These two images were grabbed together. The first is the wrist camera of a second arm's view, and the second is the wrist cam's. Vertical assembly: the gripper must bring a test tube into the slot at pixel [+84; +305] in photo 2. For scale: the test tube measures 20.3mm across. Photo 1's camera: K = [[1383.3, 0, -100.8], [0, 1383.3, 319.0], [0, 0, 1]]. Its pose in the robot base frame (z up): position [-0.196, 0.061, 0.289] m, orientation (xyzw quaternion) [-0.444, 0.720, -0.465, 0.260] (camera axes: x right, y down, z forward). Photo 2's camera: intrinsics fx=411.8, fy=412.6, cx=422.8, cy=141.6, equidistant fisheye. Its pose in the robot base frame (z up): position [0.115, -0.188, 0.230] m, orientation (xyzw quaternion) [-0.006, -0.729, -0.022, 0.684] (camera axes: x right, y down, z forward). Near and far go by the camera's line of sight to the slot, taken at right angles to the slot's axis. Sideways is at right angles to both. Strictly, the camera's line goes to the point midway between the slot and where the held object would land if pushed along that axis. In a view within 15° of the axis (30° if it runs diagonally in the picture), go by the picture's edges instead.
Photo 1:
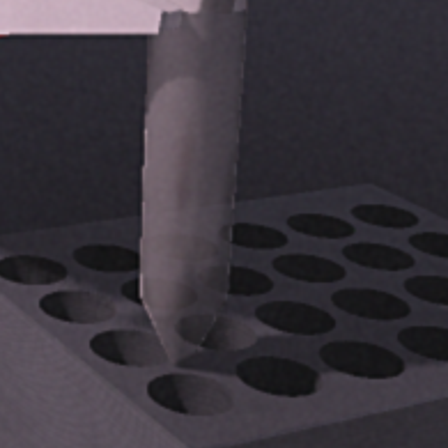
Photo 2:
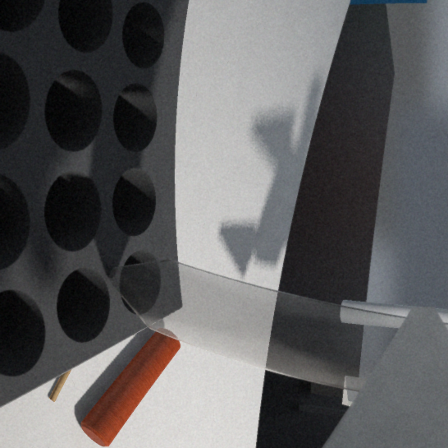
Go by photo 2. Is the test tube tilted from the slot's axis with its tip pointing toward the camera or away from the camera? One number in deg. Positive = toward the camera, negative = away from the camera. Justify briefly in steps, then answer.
If it were straight, the test tube would be seen about 45° from end-on
It's seen about 51° from end-on
Its tail end leans 51 - 45 = 6° away from the camera, so its tip points toward the camera
Final answer: 6

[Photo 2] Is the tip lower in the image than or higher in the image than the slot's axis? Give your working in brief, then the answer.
Tip at [114, 275], slot at [84, 305]
Gap along the axis ≈ 1.7 mm
Pushed straight in, it lands at [111, 274]
Its miss has a component of 38.0 px up in the image
Scale that way ≈ 3.49 px/mm
Offset = 38.0 / 3.49 = 10.9 mm
Final answer: Higher

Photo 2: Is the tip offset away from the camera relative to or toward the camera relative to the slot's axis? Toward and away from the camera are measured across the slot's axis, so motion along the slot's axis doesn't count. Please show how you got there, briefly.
Photo 2: tip at [114, 275], slot at [84, 305]
Photo 1: tip at [180, 359], slot at [131, 347]
Let g be the gap along the axis, d the offset away from photo 2's camera, and s the offset downward in photo 2
s ≈ -10.9 mm
In photo 2 it looks 6.7 mm out along the axis: 0.67 g + 0.74 d + 0.05 s = 6.7
In photo 1 it looks -1.3 mm out along the axis: 0.9 g - 0.43 d - 0.07 s = -1.3
Solving: g = 1.7 mm, d = 8.3 mm
Final answer: Away
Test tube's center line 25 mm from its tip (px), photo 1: [184, 269]
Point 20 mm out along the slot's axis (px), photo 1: [140, 274]
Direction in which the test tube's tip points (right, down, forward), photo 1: [0.06, 0.85, 0.52]
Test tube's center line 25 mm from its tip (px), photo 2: [183, 302]
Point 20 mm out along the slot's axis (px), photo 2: [134, 323]
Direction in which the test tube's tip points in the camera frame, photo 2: [-0.99, -0.16, 0.02]
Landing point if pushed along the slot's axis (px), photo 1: [179, 365]

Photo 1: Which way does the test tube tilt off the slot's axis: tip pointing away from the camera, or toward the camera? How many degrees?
7° away

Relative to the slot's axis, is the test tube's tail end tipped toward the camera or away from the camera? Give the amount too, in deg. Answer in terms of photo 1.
7° toward

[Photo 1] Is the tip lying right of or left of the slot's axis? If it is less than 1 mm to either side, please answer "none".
Right
